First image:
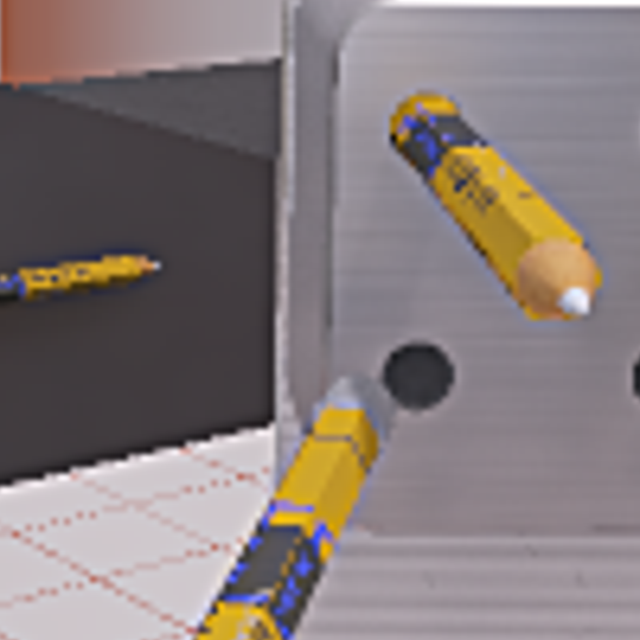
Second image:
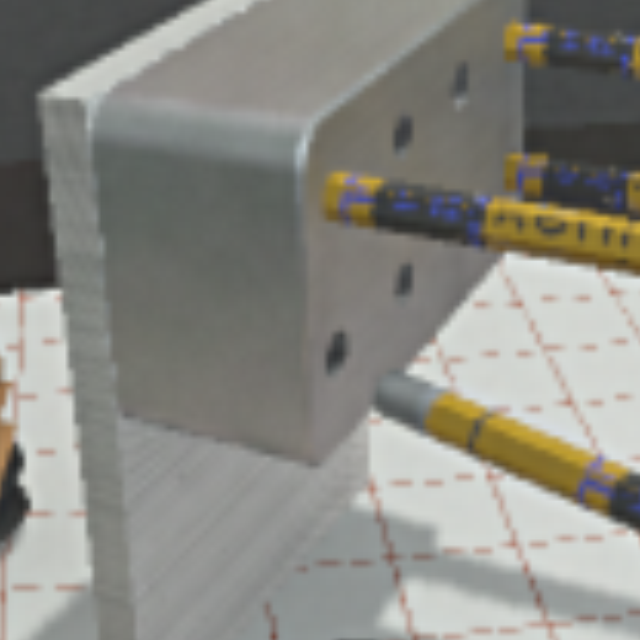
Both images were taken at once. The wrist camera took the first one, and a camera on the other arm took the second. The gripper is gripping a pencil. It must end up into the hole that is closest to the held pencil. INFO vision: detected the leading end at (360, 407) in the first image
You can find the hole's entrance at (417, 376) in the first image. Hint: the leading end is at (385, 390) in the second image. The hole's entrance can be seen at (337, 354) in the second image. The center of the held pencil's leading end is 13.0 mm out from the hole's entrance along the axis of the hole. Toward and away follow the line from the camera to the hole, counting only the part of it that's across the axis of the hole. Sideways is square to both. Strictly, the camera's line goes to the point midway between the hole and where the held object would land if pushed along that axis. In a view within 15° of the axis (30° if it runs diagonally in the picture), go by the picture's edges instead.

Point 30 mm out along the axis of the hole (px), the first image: (462, 460)
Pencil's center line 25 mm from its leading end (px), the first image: (322, 481)
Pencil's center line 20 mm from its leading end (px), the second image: (480, 432)
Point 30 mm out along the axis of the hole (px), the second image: (498, 389)
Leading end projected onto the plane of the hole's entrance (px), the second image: (315, 375)
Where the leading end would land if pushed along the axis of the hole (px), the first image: (345, 373)

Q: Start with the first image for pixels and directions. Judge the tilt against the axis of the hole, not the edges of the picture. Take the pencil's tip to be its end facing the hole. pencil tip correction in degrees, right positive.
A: -15

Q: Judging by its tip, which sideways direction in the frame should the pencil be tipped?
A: Left

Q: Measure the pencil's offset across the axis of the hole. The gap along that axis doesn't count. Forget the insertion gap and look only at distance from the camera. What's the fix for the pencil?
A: Move it away from the camera.

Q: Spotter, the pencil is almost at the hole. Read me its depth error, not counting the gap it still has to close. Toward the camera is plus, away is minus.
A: +4.2 mm

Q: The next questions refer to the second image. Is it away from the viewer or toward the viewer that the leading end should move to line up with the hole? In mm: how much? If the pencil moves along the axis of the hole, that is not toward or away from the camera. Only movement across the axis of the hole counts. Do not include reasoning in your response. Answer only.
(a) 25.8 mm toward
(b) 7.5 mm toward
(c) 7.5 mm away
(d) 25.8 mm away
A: c

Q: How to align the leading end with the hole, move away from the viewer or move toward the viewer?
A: Away
